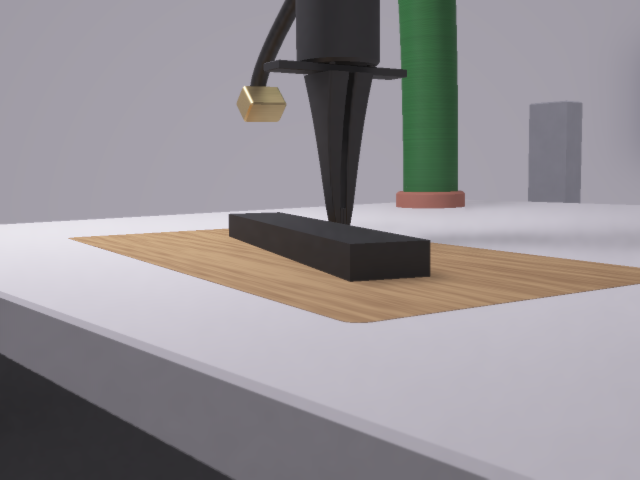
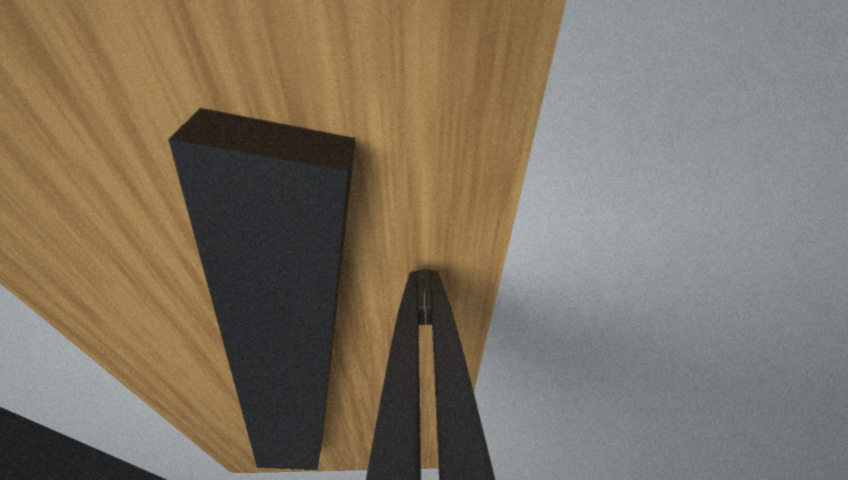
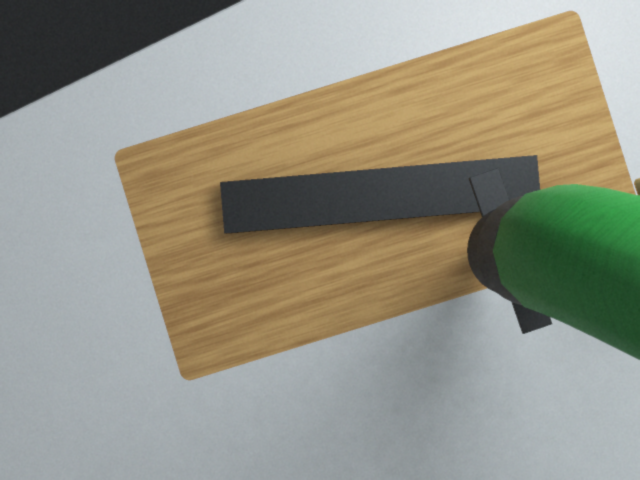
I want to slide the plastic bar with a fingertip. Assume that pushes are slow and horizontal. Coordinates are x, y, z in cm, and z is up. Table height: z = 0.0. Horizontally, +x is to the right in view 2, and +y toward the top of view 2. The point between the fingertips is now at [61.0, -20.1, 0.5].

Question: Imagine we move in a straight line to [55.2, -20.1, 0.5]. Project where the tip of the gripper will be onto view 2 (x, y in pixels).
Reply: [274, 280]

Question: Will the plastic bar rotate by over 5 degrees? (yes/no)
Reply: yes

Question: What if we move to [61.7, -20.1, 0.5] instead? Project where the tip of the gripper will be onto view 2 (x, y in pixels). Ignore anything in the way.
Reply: [440, 277]

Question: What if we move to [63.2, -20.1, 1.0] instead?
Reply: [479, 287]
